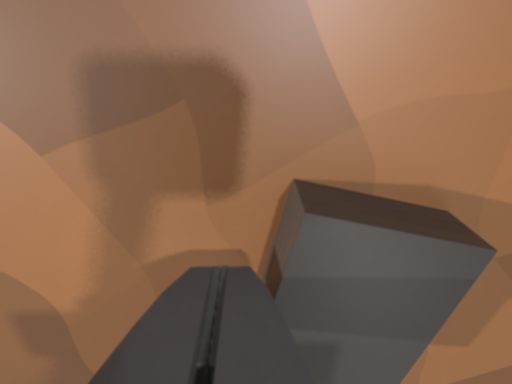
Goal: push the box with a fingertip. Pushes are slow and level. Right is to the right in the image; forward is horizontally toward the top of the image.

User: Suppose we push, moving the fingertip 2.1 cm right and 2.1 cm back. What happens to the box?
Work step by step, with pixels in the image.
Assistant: The push goes from [222, 280] to [283, 322].
In the image, it goes mostly right.
The center of mass is at [346, 294]. Projected to the push's height, it's at [349, 303].
The push's line passes below the center of mass.
Pushing right, below the center of mass, turns it counterclockwise.
Answer: It slides, and turns counterclockwise by about 20° (seen from above).

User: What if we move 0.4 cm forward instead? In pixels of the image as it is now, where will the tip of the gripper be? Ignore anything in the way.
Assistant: [221, 270]
